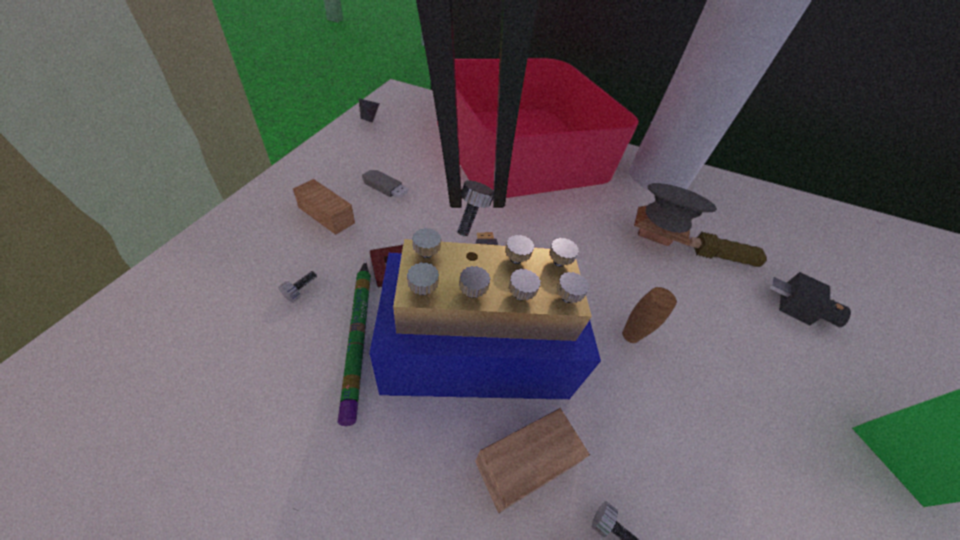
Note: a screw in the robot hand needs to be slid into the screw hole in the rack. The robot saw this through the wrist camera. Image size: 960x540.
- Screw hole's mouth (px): [472, 256]
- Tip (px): [462, 233]
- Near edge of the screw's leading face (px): [462, 236]
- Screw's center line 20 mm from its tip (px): [477, 195]
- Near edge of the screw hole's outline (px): [471, 261]
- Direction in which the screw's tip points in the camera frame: [-0.35, 0.79, 0.50]
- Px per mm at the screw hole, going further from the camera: 1.4
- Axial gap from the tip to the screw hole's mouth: 22 mm
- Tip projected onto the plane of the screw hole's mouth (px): [458, 264]

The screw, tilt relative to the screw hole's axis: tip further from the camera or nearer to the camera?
Nearer

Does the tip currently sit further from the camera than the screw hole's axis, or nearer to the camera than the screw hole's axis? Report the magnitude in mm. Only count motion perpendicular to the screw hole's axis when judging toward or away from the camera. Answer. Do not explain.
Nearer, 7 mm

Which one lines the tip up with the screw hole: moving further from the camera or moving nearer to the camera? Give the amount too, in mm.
Further, 7 mm

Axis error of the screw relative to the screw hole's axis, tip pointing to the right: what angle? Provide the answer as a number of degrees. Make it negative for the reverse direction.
-12

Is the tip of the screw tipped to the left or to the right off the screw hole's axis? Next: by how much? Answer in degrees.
Left, 12°
